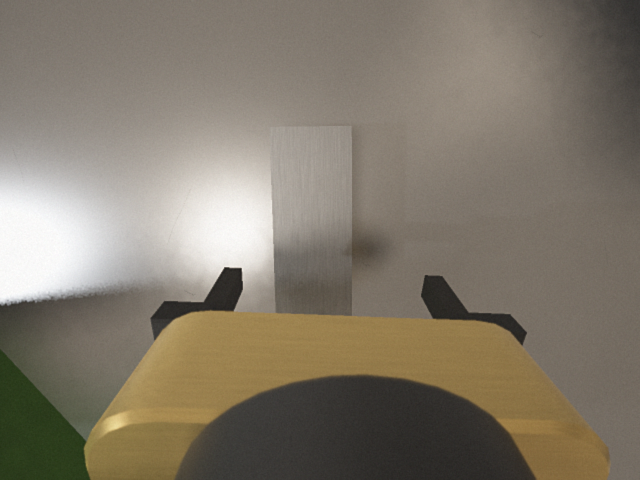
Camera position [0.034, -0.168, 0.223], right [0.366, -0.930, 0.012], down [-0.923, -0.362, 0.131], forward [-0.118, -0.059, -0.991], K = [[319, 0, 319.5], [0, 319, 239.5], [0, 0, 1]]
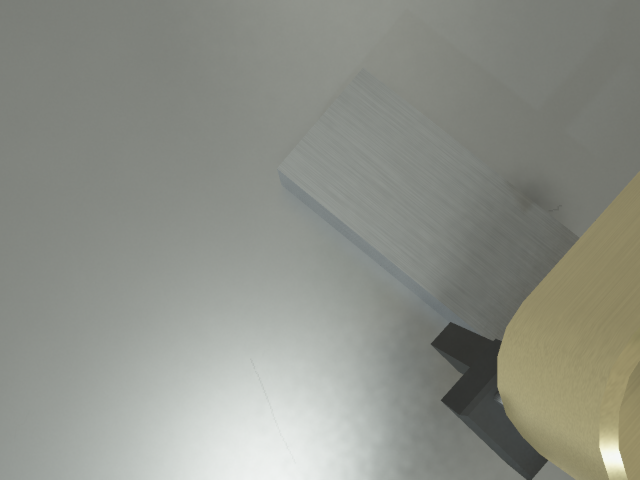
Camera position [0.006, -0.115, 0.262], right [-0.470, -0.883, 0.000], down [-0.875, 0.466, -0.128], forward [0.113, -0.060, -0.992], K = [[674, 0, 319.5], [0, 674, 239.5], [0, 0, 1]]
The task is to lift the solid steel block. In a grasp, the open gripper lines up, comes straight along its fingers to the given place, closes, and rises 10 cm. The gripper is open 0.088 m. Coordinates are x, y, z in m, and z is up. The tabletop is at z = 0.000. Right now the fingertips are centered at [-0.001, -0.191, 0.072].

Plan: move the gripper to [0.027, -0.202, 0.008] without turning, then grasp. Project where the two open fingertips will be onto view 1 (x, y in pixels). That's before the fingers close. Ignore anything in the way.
[295, 222] and [424, 228]

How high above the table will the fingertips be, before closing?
0.008 m

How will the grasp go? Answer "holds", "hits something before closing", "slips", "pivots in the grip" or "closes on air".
hits something before closing
